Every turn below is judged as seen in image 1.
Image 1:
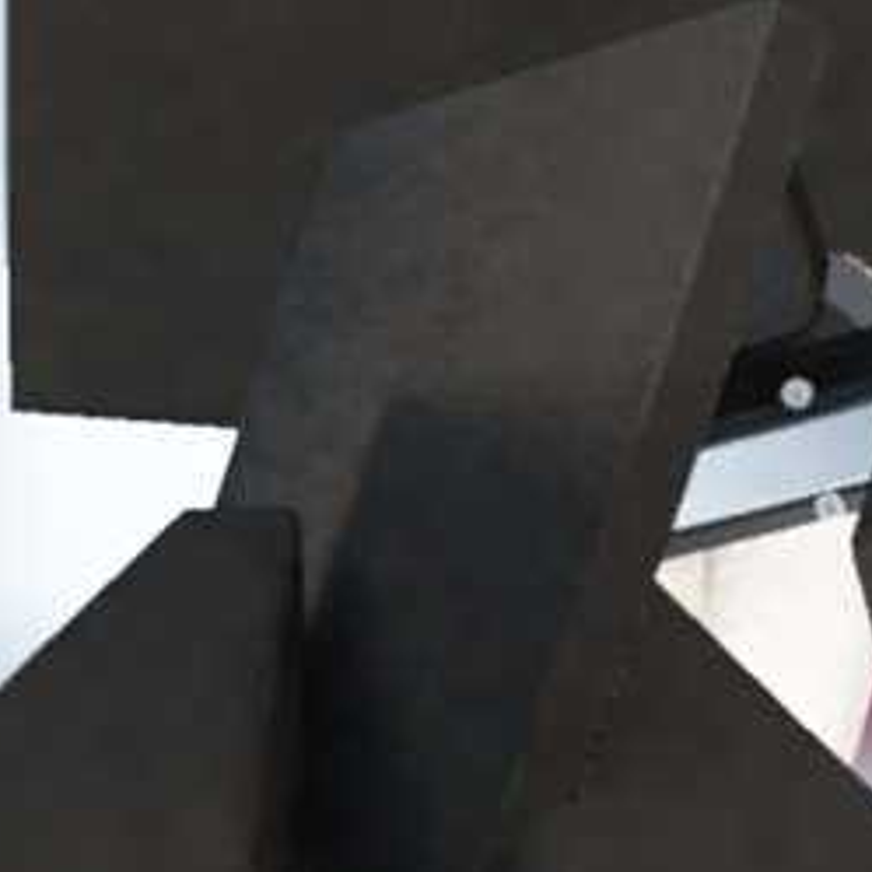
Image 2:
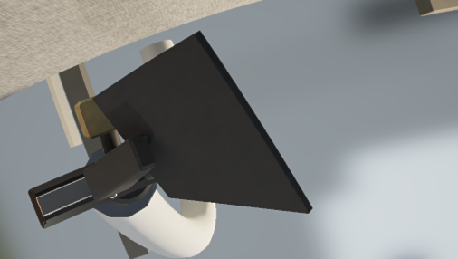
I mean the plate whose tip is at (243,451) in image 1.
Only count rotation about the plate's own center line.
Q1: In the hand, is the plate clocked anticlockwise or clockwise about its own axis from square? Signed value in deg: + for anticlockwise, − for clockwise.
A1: -19

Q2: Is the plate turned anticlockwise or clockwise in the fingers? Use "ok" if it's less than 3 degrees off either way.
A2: Clockwise

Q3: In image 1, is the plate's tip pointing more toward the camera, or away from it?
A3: Away
